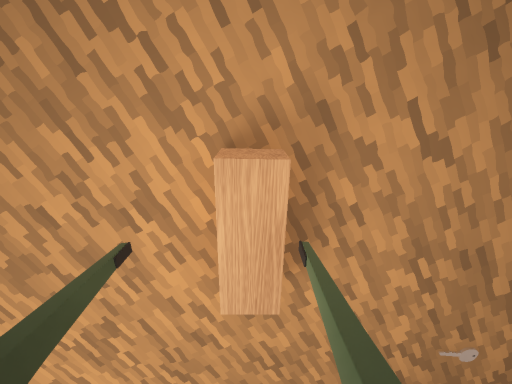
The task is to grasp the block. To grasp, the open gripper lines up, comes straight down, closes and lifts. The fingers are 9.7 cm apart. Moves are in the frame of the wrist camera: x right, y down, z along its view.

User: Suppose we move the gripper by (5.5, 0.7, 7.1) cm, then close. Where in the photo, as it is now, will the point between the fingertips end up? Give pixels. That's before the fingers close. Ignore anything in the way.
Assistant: (291, 234)

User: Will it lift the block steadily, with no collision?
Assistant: No

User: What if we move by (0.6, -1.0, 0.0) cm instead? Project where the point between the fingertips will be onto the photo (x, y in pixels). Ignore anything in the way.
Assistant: (226, 228)

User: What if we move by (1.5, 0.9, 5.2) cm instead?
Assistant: (245, 242)
